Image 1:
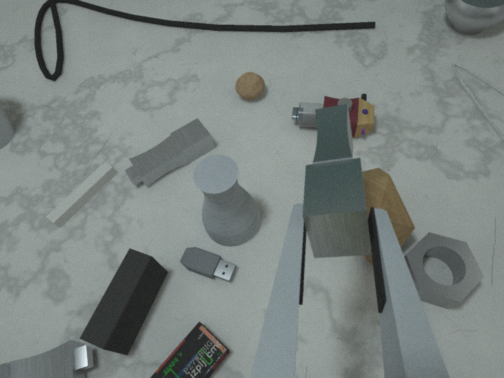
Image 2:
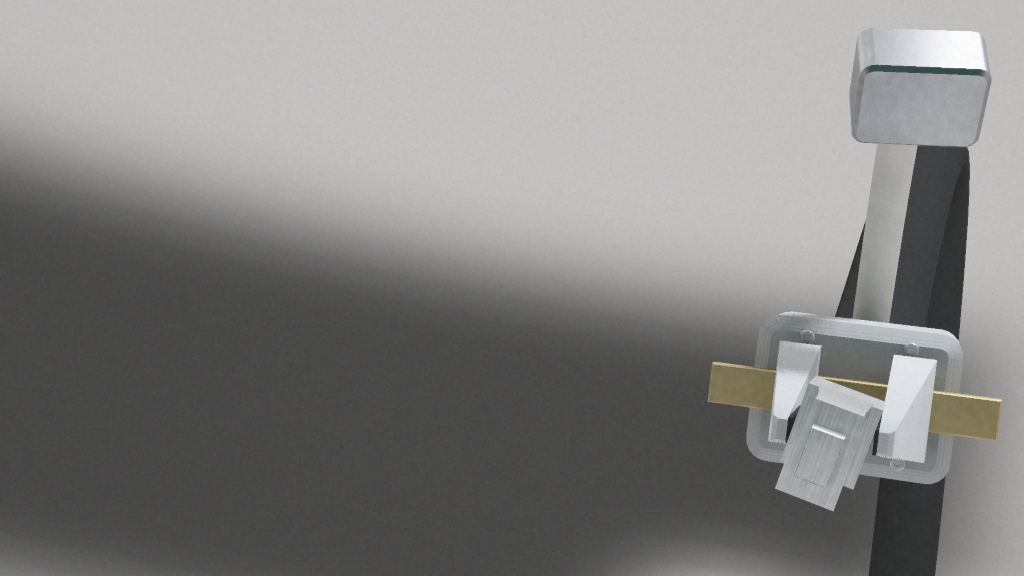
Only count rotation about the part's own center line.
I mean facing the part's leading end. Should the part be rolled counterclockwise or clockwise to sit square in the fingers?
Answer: Counterclockwise
